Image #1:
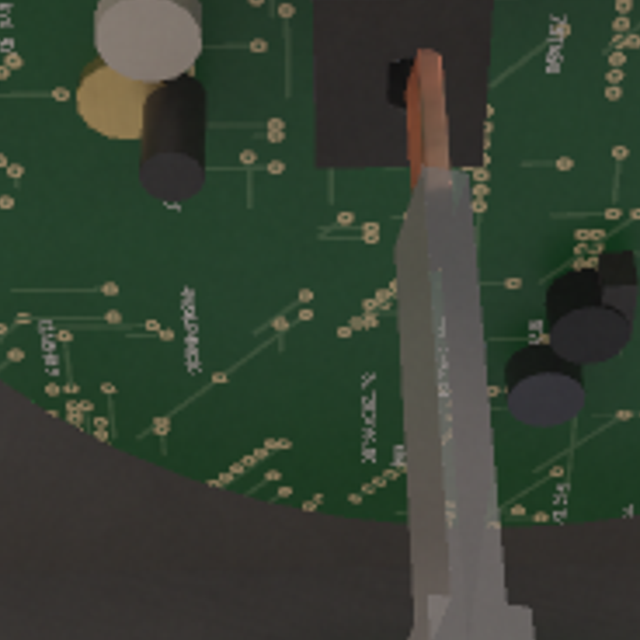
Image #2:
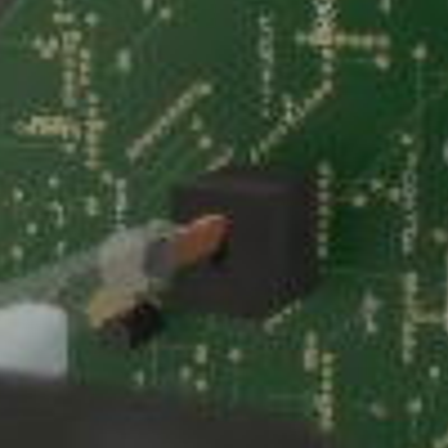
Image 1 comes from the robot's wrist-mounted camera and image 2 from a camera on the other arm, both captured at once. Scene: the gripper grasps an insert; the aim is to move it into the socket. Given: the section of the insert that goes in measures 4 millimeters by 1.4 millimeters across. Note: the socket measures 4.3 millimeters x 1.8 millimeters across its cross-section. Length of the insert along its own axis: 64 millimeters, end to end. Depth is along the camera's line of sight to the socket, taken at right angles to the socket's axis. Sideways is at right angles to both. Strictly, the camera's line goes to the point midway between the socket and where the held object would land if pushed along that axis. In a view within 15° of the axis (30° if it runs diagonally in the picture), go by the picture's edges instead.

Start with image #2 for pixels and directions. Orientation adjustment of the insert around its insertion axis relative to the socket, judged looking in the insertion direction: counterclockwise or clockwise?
counterclockwise
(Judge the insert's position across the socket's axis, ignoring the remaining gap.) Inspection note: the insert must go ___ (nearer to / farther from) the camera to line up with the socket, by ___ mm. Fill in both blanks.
Farther from, 2.5 mm
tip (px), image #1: [420, 60]
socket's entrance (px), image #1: [401, 85]
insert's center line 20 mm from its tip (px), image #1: [436, 286]
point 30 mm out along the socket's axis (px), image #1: [422, 436]
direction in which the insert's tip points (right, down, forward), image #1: [-0.02, -0.76, 0.65]
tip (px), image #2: [221, 227]
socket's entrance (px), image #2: [217, 253]
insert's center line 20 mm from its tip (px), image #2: [135, 266]
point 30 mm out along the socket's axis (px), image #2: [85, 317]
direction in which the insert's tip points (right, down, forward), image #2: [0.54, -0.22, 0.81]
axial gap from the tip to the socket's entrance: 1.7 mm
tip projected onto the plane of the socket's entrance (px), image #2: [227, 224]
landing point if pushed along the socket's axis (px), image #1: [419, 42]
